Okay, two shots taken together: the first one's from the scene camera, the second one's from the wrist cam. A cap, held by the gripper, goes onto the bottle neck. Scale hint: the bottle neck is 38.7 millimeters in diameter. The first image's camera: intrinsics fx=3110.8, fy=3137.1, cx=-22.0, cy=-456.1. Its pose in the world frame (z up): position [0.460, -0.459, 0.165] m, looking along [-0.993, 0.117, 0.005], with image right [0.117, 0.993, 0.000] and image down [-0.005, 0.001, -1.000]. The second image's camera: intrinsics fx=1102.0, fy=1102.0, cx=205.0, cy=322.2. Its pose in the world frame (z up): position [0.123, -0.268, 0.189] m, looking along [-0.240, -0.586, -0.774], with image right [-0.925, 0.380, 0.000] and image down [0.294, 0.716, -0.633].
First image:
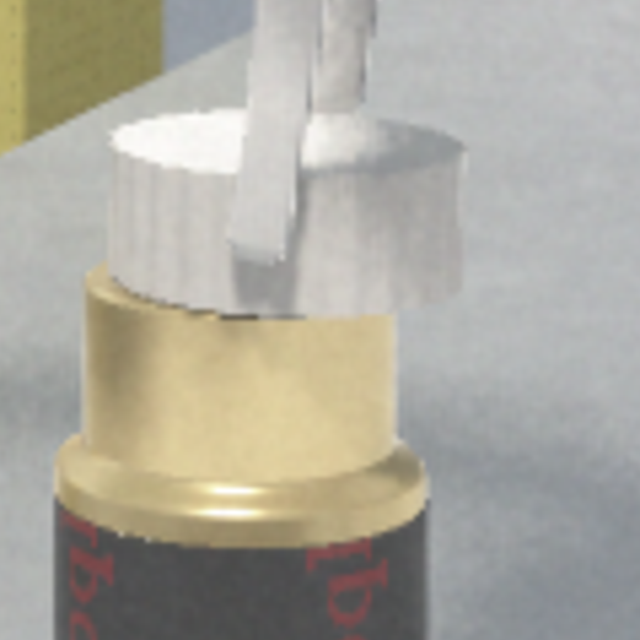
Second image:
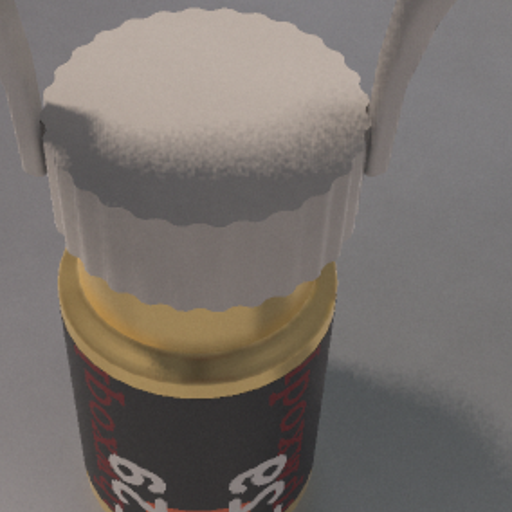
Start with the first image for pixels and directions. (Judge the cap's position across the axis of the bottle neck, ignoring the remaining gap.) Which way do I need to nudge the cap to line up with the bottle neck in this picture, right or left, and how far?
Left, 5.8 mm
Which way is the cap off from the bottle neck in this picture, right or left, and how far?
Right, 5.8 mm
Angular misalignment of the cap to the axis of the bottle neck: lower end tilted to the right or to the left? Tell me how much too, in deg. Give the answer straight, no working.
1° left
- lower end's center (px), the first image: (285, 274)
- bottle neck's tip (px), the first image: (239, 276)
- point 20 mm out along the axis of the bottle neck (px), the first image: (239, 115)
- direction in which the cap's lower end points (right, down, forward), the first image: [-0.01, 1.00, 0.00]
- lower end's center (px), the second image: (205, 194)
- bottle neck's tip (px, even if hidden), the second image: (196, 169)
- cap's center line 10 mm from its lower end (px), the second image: (205, 142)
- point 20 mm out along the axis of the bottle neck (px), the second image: (195, 60)
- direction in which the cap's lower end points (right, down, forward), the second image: [0.00, 0.62, 0.78]
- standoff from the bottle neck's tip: 0.4 mm
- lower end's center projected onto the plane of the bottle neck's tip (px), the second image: (205, 196)
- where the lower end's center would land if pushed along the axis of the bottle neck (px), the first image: (285, 277)
